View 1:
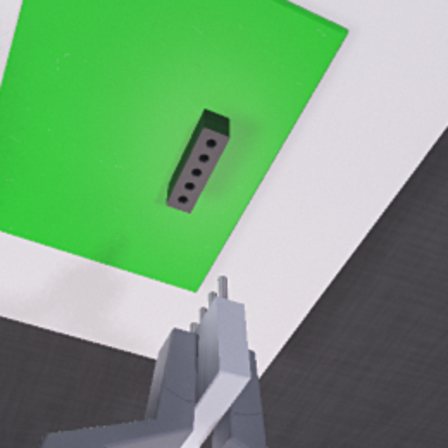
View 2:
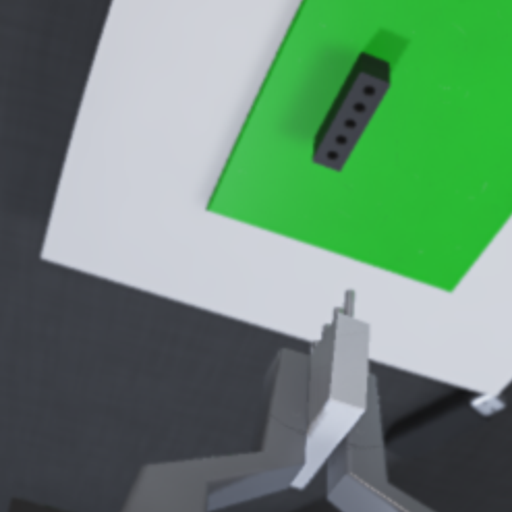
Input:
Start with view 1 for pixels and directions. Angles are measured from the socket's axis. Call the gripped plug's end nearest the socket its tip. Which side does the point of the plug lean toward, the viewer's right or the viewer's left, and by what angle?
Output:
The viewer's left, 3°

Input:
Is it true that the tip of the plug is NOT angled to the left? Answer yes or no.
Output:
no

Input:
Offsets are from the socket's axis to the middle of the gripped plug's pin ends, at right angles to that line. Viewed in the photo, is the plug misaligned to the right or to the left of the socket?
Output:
Right

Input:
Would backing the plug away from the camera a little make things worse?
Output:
No
